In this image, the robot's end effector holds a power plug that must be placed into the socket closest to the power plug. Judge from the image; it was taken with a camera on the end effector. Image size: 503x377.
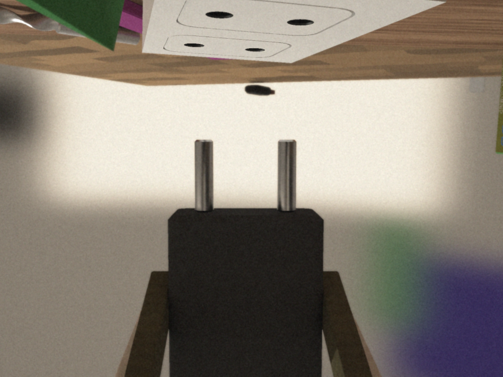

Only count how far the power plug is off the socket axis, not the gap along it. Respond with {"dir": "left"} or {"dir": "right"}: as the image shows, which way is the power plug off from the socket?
{"dir": "left"}
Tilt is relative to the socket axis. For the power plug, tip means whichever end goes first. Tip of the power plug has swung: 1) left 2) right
1
